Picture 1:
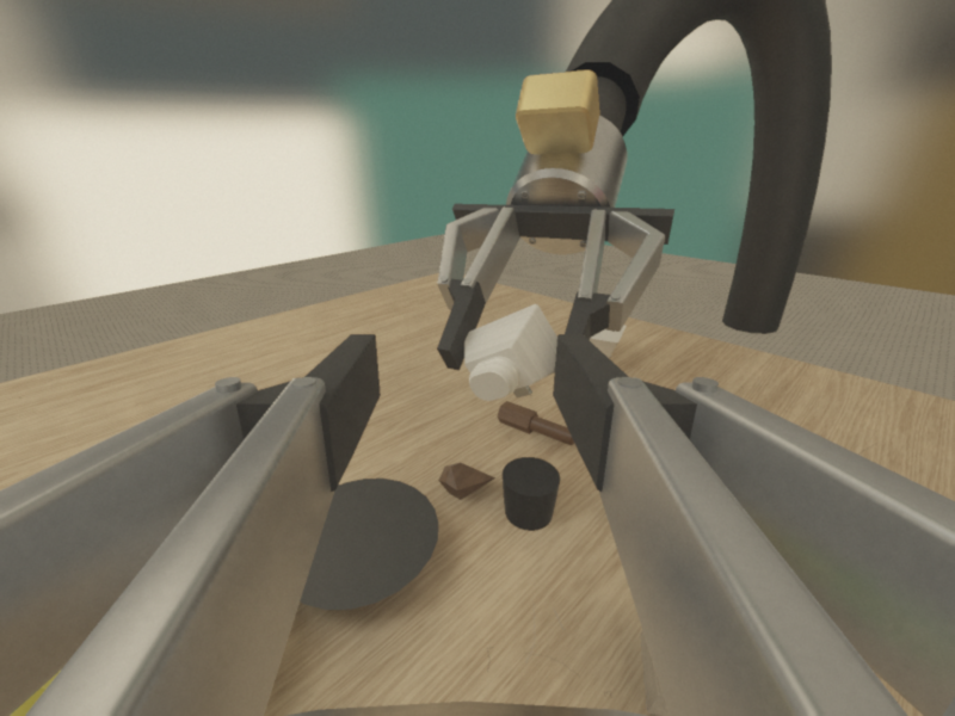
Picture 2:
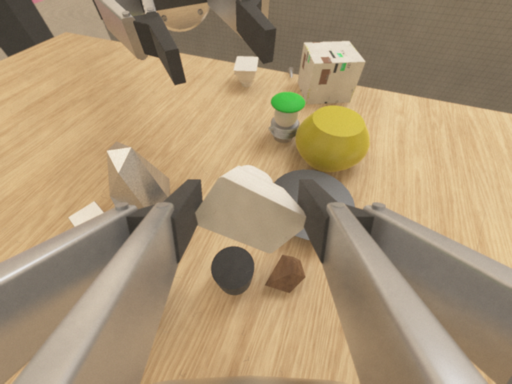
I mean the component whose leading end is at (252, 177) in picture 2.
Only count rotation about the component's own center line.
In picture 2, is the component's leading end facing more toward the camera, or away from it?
Away
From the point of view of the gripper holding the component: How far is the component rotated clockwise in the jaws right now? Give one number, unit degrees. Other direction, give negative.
+31
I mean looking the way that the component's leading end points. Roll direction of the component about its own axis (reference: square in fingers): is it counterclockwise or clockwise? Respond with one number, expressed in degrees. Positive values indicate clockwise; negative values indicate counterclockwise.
+31
